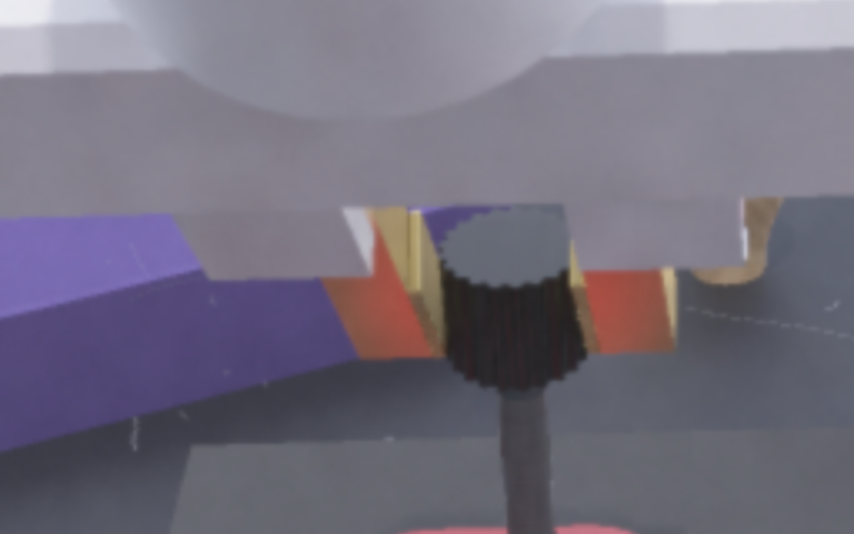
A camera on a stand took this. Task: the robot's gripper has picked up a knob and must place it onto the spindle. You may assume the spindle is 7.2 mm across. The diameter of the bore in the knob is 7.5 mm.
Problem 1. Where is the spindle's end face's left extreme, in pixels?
(496, 389)

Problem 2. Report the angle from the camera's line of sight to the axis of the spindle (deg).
59.8

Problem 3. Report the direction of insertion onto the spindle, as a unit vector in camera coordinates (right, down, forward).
[0.08, 0.87, 0.49]

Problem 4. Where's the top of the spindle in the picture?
(521, 387)

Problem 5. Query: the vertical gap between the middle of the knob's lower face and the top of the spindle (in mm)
6.2

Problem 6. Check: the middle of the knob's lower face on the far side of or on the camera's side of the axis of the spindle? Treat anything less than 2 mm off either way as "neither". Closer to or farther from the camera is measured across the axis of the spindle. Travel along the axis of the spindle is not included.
neither

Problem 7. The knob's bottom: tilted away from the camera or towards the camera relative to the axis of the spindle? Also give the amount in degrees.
5.2° away

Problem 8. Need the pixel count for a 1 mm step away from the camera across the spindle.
3.5

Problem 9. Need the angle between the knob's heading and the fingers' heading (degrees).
39.1

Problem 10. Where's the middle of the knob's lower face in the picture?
(518, 350)

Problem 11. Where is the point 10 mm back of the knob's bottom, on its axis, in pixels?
(514, 291)

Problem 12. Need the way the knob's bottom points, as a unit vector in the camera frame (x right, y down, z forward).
[0.08, 0.82, 0.56]

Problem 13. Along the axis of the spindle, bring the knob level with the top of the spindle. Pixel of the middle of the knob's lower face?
(521, 388)

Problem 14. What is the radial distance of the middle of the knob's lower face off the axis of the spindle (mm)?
0.1
